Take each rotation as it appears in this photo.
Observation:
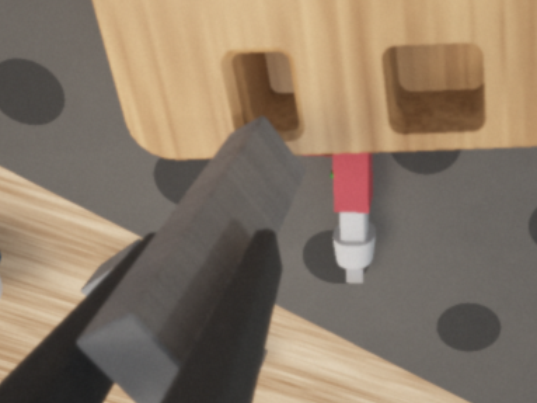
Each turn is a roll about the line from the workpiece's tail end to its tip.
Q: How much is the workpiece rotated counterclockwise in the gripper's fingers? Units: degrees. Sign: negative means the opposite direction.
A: 27

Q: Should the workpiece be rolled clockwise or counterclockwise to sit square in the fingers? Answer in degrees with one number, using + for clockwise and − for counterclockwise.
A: 27
